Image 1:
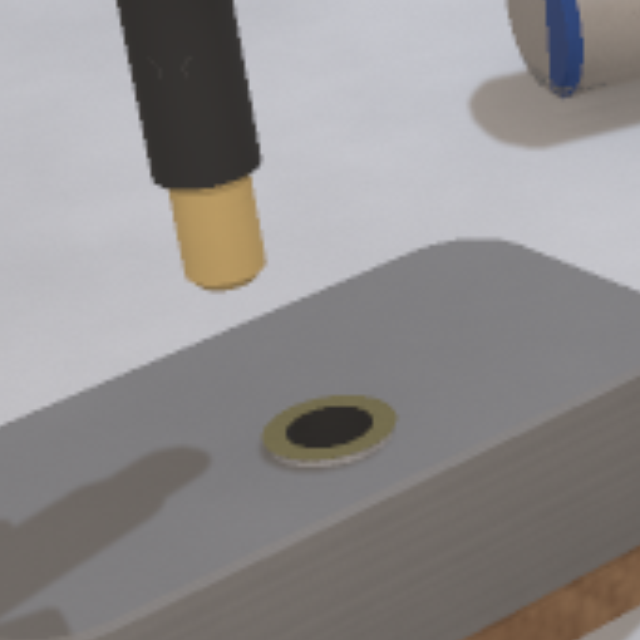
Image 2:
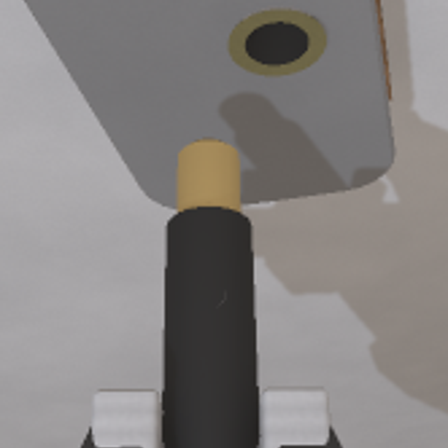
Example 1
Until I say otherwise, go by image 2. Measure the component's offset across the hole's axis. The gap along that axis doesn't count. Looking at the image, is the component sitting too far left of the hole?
Yes
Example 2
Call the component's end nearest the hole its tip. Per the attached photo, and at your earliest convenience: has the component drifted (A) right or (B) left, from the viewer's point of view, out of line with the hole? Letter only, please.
B
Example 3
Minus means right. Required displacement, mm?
-11.5 mm
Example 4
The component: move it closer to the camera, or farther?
Closer
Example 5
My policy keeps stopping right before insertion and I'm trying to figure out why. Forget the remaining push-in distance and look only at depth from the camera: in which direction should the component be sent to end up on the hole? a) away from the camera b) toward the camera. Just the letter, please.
b
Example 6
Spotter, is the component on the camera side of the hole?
No
